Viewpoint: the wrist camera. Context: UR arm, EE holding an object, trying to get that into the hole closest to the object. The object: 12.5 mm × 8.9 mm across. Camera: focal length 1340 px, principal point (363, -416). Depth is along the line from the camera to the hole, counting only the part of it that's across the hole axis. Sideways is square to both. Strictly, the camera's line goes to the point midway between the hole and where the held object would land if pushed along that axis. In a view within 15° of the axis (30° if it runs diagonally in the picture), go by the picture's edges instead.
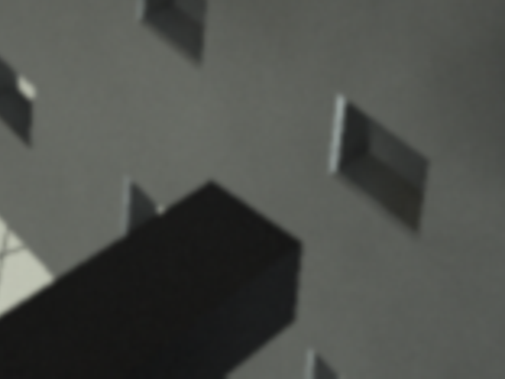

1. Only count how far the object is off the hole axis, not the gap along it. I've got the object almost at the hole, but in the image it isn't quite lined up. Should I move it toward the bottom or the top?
top
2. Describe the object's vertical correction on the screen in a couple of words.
Move it up
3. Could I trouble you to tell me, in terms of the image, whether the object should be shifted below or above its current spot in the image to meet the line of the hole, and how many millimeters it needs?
Above, 0.9 mm
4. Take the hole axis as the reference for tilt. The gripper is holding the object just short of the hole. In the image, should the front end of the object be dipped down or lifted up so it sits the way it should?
down
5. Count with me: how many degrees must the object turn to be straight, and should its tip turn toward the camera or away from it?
4 degrees, toward the camera.
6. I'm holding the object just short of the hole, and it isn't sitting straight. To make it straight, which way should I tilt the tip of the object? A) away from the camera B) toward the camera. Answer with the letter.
B
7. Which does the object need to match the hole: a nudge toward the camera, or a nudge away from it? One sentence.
It needs a nudge away from the camera.
